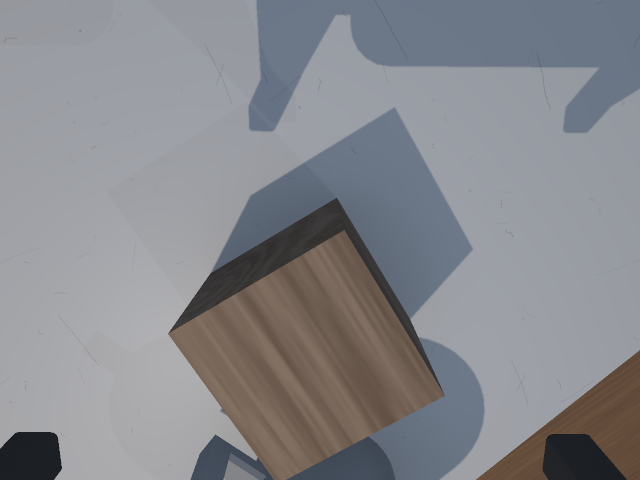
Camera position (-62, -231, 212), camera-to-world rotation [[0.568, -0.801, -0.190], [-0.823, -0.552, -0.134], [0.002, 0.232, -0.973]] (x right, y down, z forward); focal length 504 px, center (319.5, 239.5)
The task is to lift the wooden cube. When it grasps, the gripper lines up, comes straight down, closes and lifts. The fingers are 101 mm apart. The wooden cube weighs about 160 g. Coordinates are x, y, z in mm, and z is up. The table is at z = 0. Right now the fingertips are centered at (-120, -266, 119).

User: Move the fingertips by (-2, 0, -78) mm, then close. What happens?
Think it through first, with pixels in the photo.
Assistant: Open fingertips: (164, 316) and (445, 317)
Their height above the table: 41 mm
Way in: clear.
The fingers overlap it by 23 mm from their tips.
Width at the pads: 79 mm
Once gripped, the pads press on it about 25° from head-on.
Weight: about 160 g
Center of mass: (310, 325), 8 mm horizontally from the middle of where it's gripped
The pads can hold that.
Answer: It's held firmly, and lifts cleanly.
